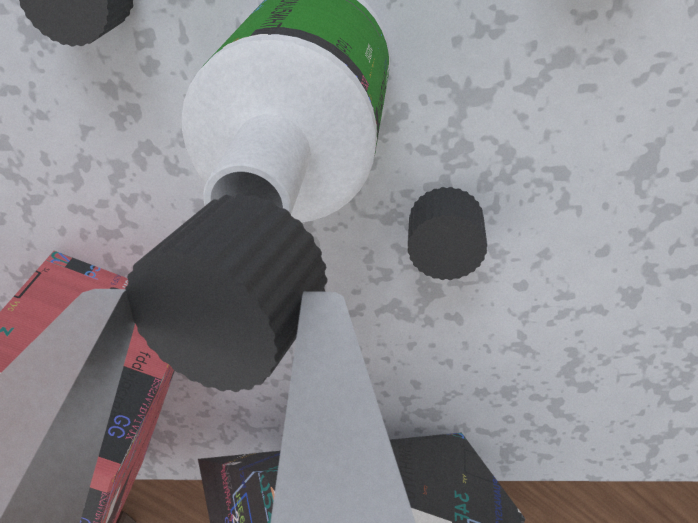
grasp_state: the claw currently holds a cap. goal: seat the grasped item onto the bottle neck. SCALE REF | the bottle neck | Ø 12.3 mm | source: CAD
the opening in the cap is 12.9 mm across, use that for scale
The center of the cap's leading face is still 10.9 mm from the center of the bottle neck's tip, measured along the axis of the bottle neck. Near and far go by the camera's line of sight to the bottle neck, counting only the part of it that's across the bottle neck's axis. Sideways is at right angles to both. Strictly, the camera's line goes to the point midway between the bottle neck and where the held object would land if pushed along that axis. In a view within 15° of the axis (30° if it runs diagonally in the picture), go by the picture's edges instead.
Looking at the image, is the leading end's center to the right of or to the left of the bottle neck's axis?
Right
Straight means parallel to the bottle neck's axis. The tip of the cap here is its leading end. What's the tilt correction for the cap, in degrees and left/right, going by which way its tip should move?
14° left
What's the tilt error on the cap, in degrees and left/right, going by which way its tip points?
14° right
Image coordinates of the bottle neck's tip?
(246, 204)
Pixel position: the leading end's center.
(258, 261)
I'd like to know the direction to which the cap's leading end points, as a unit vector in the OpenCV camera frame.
[0.36, -0.52, 0.78]
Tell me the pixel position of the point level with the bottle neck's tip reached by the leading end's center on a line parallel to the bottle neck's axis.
(276, 215)
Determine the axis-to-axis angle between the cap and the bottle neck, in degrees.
15 deg
